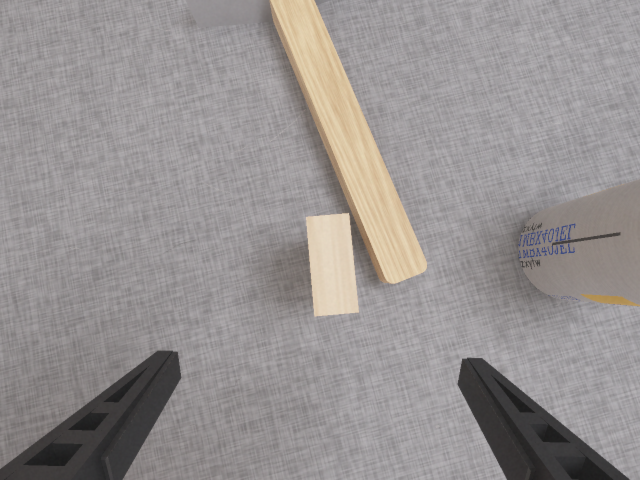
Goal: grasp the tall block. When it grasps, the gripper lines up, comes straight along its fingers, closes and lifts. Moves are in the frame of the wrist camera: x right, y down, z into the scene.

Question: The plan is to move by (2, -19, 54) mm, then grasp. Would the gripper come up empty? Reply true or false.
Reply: false

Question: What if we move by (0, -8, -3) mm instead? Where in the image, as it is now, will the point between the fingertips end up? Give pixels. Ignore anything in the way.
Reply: (319, 345)

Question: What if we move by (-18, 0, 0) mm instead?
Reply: (260, 367)
